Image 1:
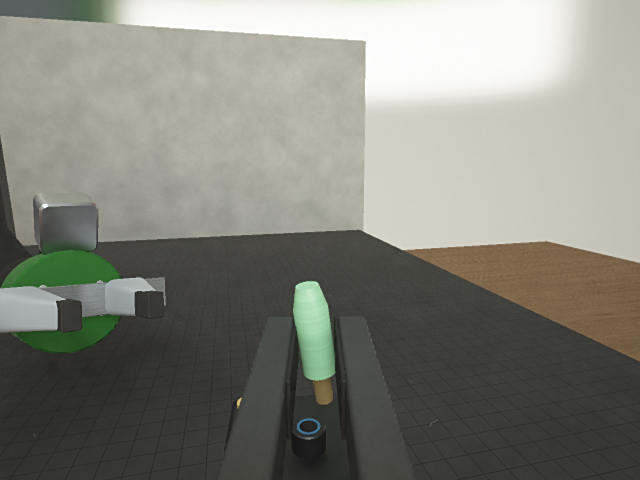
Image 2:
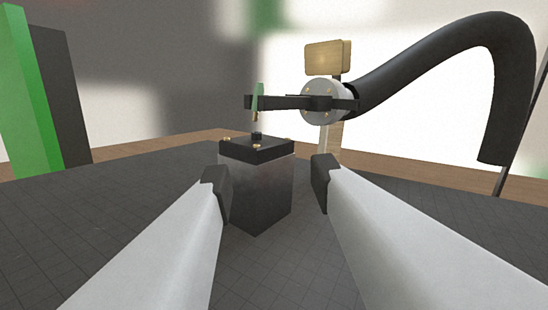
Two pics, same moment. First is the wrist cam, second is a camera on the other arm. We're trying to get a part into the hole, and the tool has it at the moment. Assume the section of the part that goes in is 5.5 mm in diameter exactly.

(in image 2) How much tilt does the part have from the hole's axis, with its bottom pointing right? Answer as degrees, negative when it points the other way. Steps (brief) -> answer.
Bottom at [254, 121]
30 mm back along its center line: [259, 91]
If it were straight, that would be at [255, 91]
The difference has a component of 3.8 px right
At about 1.01 px/mm, that's 3.8 / 1.01 = 3.8 mm
Its tail end leans asin(3.8 / 30) = 7° that way, so its bottom points left
Final answer: -7
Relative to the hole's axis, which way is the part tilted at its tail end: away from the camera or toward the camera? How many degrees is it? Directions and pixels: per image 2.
4° toward
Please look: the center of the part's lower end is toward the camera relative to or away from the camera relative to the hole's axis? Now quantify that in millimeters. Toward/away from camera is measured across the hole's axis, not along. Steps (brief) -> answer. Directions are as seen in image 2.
Image 2: bottom at [254, 121], hole at [256, 132]
Image 1: bottom at [324, 401], hole at [308, 426]
Let g be the gap along the axis, d the offset away from image 2's camera, and s the offset to the right in image 2
s ≈ -2.0 mm
In image 2 it looks 11.2 mm out along the axis: 0.98 g + 0.18 d = 11.2
In image 1 it looks 5.2 mm across the axis (right is positive): 0.73 d - 0.69 s = 5.2
Solving: g = 10.5 mm, d = 5.2 mm
Final answer: 5.2 mm away
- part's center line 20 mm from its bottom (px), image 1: [316, 343]
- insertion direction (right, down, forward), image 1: [0.01, 0.98, 0.19]
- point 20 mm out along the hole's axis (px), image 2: [256, 112]
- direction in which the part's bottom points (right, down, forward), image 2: [-0.17, 0.92, 0.35]
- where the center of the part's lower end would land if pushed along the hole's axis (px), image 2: [254, 131]
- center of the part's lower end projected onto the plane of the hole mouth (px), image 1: [325, 430]
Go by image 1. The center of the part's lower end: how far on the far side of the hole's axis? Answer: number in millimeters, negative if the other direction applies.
-2.1
